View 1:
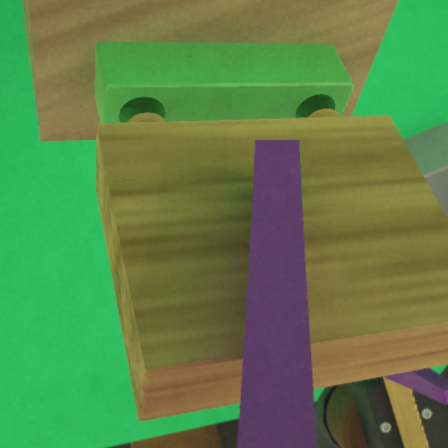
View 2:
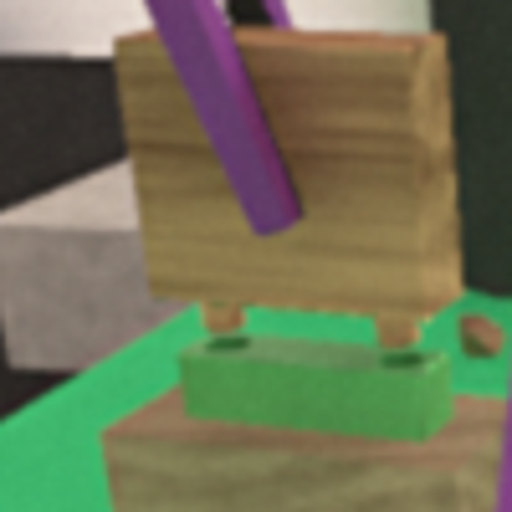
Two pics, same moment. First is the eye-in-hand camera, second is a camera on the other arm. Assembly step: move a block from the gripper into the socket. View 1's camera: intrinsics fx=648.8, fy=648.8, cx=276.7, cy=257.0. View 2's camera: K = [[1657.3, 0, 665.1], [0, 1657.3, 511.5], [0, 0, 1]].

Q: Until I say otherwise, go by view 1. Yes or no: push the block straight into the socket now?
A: Yes. It's lined up and straight, so slide it straight in.

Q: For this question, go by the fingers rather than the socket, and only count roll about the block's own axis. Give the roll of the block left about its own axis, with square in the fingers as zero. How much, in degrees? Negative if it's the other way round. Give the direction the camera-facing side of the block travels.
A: -13
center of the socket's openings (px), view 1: (233, 113)
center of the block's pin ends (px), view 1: (236, 123)
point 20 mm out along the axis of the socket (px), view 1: (264, 199)
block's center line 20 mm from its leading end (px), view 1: (269, 212)
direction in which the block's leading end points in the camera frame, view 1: [-0.29, -0.79, 0.54]
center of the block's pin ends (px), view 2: (310, 335)
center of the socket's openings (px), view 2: (311, 352)
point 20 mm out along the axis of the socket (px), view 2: (298, 231)
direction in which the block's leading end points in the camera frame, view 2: [0.02, 0.91, 0.41]
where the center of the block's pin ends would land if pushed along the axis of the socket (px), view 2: (311, 351)
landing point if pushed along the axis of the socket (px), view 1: (232, 112)

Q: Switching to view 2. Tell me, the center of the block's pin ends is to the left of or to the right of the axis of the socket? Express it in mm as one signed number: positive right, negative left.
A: 0
